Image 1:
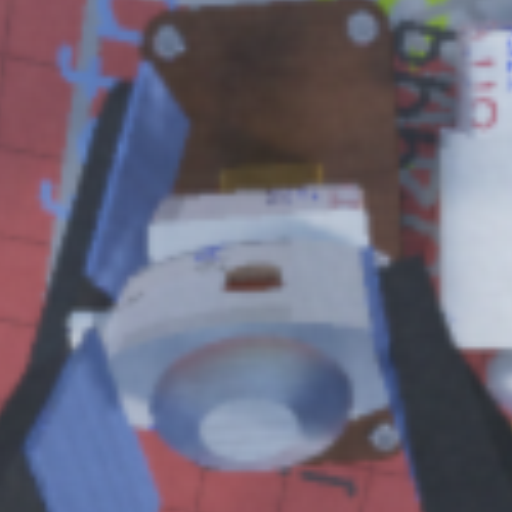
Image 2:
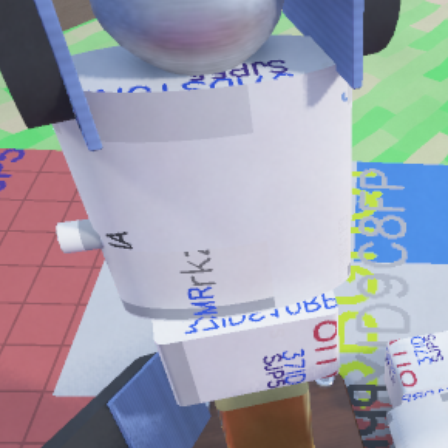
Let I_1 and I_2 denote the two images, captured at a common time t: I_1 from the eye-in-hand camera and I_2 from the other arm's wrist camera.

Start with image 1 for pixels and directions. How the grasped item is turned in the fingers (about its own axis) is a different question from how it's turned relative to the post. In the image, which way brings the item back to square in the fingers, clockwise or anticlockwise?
anticlockwise
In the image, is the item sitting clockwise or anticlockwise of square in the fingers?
clockwise
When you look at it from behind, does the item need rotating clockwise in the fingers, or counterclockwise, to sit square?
counterclockwise
